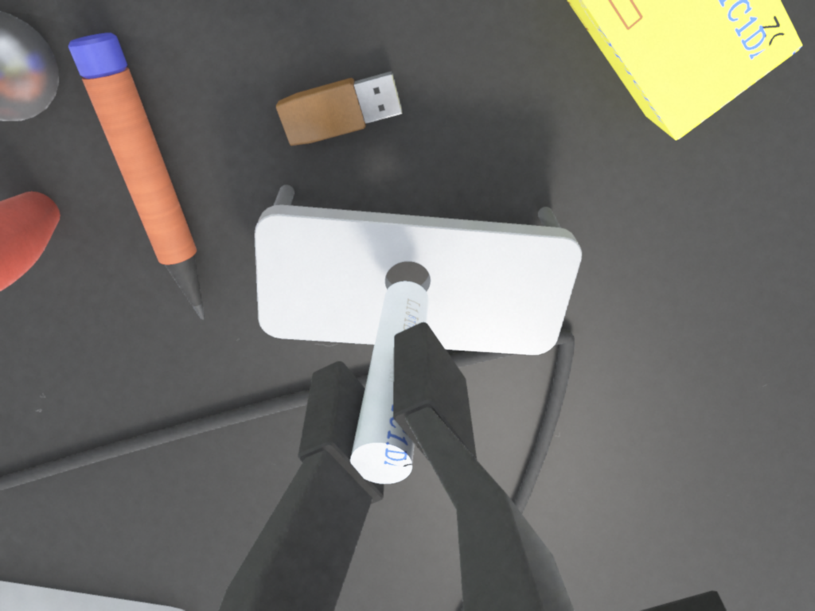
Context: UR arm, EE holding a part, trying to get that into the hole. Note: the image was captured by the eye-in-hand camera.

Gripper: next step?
Tilt the part's tail end 6.6 deg right and 2.3 deg towards the camera, pivoting on its leading end. Shift the part 1 mm right and 1 mm towards the camera. Then guide it straight in.
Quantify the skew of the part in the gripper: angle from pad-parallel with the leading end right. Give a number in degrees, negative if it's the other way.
5.7
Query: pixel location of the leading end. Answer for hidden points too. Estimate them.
(406, 299)
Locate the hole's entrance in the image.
(407, 281)
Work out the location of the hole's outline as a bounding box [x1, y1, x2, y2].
[384, 261, 430, 300]
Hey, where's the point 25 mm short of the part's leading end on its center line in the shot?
(398, 353)
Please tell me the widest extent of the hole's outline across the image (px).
46
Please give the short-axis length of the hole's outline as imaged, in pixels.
39
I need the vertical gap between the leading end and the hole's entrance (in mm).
10
